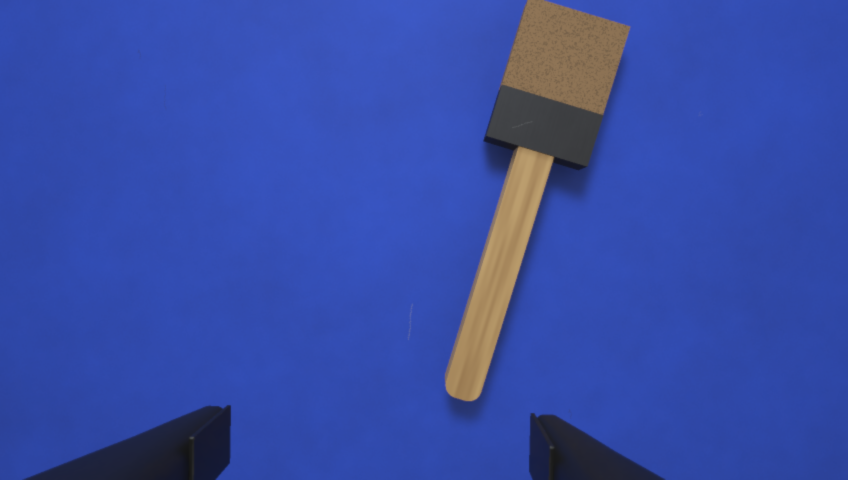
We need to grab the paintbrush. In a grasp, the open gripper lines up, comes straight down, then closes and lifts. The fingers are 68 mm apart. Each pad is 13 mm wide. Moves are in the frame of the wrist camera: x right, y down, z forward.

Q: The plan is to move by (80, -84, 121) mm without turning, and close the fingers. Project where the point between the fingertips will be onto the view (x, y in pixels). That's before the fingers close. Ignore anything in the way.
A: (564, 161)

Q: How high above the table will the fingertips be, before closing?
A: 6 mm

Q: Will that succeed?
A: Yes.

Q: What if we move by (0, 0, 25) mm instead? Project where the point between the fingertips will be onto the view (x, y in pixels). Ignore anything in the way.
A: (388, 399)

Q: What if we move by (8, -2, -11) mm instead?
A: (411, 451)

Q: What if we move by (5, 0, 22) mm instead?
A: (405, 402)

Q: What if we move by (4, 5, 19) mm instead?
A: (401, 424)

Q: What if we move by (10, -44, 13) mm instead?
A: (422, 245)

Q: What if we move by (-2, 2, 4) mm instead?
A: (372, 440)
